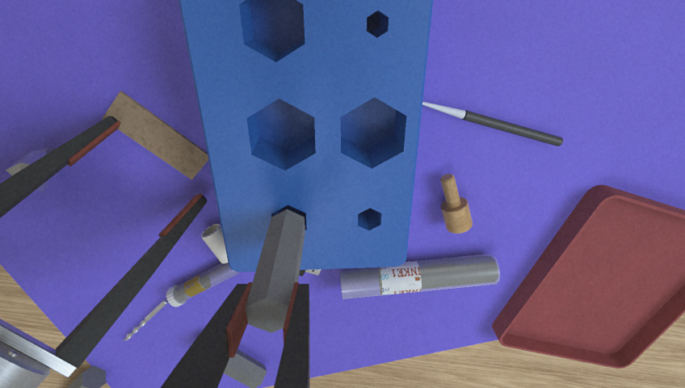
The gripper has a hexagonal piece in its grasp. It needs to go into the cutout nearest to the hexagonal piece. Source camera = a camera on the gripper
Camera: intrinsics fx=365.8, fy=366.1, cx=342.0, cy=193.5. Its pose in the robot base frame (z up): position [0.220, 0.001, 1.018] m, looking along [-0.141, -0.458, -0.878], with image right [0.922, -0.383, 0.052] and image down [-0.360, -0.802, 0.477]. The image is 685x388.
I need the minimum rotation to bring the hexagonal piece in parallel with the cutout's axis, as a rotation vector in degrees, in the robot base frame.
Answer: [-1, 4, 0]
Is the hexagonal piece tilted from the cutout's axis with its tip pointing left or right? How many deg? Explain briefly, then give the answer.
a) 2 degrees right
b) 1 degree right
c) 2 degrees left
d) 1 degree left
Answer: Tip at (288, 224)
50 mm back along its center line: (275, 285)
If it were straight, that would be at (280, 281)
The difference has a component of 4.4 px left
At about 2.08 px/mm, that's 4.4 / 2.08 = 2.1 mm
Its tail end leans asin(2.1 / 50) = 2° that way, so its tip points right
=> a
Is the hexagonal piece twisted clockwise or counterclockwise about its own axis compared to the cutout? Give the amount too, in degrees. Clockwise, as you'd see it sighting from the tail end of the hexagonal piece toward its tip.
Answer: 0 degrees
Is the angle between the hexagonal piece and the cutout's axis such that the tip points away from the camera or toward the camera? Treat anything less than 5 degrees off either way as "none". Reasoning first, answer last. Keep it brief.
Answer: Tip at (288, 224)
50 mm back along its center line: (275, 285)
If it were straight, that would be at (280, 281)
The difference has a component of 3.9 px away from the camera
At about 1.57 px/mm, that's 3.9 / 1.57 = 2.5 mm
Its tail end leans asin(2.5 / 50) = 3° that way, so its tip points toward the camera
=> none
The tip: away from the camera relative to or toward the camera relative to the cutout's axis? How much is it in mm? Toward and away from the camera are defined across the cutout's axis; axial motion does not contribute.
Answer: 0.3 mm away
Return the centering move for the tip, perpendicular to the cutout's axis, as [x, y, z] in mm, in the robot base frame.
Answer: [0.4, 0.2, 0.0]
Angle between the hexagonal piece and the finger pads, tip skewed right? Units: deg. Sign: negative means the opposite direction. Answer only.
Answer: 0
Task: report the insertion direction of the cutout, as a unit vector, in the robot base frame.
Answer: [0.00, 0.00, -1.00]
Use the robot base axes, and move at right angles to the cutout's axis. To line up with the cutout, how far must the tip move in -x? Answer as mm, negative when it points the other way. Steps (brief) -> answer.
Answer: Move right ≈ 0.2 mm, along [0.84, -0.55, 0.00]
Move away from the camera ≈ -0.3 mm, along [-0.55, -0.84, 0.00]
x: 0.2 × 0.84 + -0.3 × -0.55 = 0.3 mm
=> -0.3
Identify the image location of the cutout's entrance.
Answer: (289, 221)
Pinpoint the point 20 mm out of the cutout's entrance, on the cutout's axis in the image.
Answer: (286, 241)
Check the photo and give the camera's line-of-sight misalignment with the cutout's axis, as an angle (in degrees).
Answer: 33
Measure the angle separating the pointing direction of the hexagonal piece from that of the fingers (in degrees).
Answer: 15
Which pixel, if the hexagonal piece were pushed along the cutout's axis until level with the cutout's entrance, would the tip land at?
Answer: (288, 222)
